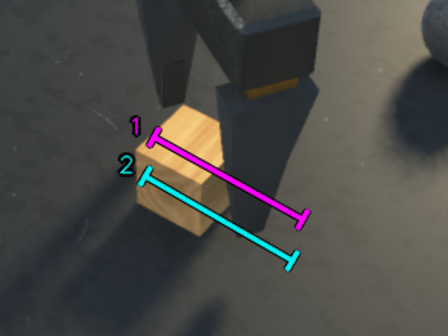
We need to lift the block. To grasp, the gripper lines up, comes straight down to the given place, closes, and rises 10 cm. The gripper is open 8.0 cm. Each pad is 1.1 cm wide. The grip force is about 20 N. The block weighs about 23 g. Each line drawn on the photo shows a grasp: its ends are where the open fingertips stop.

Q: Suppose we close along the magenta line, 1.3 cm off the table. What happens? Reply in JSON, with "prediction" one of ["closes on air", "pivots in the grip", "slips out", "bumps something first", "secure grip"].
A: {"prediction": "secure grip"}
